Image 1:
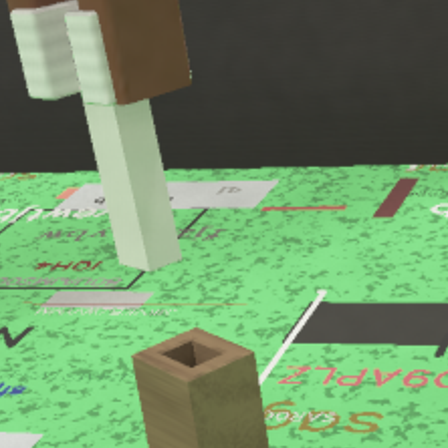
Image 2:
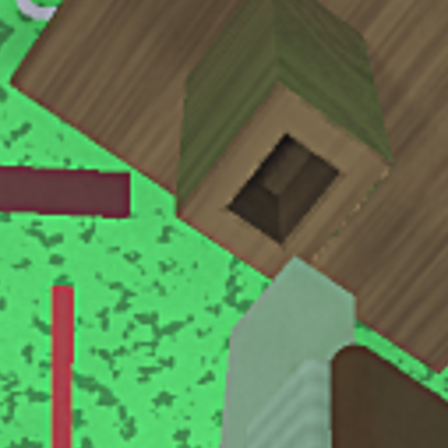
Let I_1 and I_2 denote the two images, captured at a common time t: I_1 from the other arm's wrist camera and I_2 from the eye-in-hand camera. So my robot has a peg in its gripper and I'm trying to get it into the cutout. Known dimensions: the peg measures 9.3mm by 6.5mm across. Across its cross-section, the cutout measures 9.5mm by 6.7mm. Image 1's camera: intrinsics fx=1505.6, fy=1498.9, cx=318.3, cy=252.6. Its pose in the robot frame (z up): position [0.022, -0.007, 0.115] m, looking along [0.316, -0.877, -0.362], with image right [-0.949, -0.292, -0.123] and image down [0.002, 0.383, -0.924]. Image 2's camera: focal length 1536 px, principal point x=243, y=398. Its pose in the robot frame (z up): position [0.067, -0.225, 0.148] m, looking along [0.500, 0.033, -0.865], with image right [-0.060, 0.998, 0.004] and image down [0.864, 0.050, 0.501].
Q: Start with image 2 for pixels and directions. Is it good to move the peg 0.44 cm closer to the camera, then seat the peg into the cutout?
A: Not yet. Swing the peg's rear end 3° right and 3° closer to the camera, pivoting on its tip. Then make that move, and slide it straight in.
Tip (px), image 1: x=150, y=262
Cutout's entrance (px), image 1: x=192, y=351
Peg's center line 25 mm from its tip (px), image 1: x=119, y=117
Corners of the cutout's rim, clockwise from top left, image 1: x=160, y=351, x=191, y=337, x=224, y=351, x=192, y=366
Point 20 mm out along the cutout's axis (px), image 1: x=173, y=242
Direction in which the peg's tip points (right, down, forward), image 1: [0.17, 0.94, 0.30]
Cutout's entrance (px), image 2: x=283, y=192
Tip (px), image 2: x=291, y=311
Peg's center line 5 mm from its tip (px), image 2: x=290, y=341
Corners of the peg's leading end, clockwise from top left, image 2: x=294, y=254, x=353, y=294, x=289, y=366, x=231, y=328
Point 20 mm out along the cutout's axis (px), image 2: x=289, y=282
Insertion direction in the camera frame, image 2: [0.00, -0.50, 0.87]
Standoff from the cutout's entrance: 1.67 cm
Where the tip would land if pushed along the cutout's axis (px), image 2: x=286, y=233
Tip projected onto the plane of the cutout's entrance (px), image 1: x=167, y=353

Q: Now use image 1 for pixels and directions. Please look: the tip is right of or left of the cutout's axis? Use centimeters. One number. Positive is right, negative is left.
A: -0.42

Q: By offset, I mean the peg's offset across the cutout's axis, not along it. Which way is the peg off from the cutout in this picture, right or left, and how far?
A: Left, 4.2 mm
